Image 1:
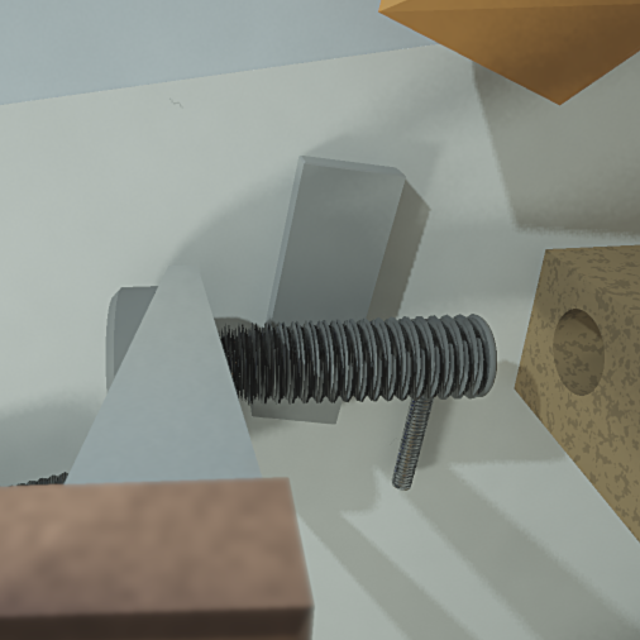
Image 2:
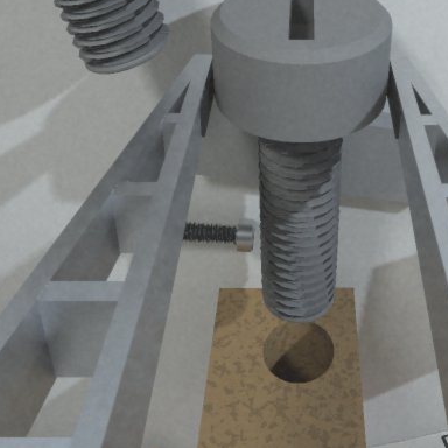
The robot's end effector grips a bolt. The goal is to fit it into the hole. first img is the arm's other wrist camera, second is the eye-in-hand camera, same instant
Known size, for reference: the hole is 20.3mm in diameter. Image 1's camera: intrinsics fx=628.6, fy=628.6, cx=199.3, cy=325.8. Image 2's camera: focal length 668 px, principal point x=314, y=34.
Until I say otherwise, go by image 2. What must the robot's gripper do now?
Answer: It's lined up and straight, so guide it straight in.
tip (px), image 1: x=479, y=356
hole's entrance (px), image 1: x=576, y=352
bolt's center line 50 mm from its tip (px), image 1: x=264, y=363
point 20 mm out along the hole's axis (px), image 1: x=490, y=355
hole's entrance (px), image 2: x=298, y=350
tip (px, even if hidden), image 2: x=298, y=294
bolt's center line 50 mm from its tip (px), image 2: x=300, y=143
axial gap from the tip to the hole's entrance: 0.0227 m
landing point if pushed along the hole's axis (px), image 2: x=299, y=350
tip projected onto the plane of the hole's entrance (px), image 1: x=577, y=351
